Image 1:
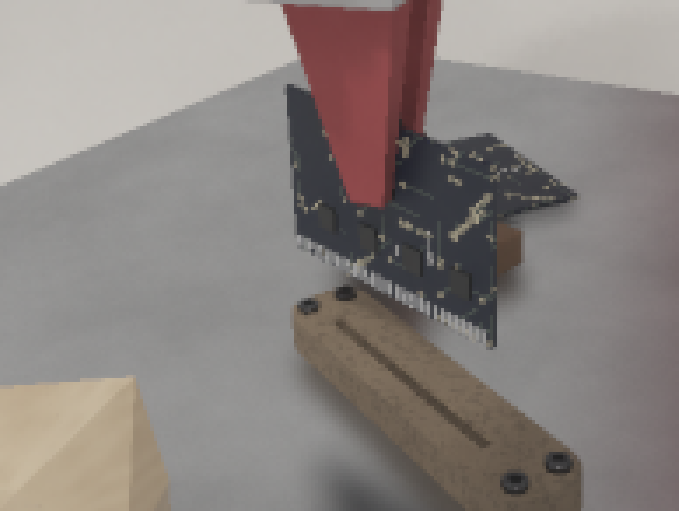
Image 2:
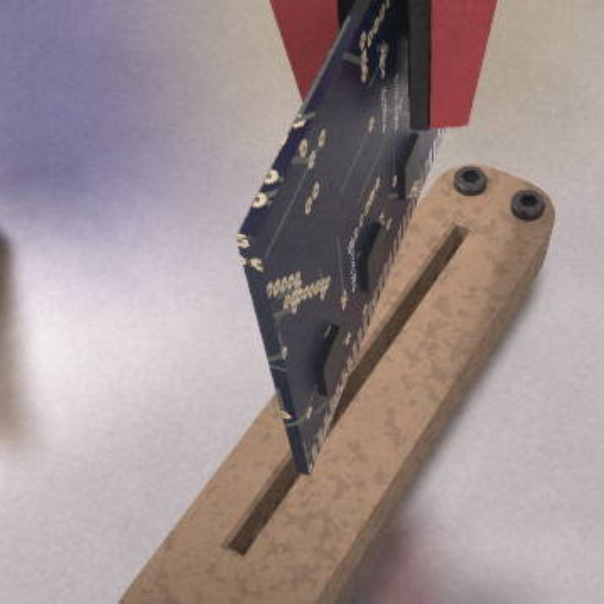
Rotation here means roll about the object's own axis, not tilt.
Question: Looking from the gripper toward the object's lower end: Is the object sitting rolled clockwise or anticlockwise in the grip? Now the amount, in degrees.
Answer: clockwise, 19°
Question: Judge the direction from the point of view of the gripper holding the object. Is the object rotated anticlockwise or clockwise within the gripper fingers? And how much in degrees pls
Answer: clockwise, 19°
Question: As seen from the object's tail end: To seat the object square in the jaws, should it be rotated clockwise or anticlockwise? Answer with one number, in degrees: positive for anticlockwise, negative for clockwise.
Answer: 19
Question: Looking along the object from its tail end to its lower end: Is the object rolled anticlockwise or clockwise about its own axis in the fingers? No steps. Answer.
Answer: clockwise
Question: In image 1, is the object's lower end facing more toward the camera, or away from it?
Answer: away
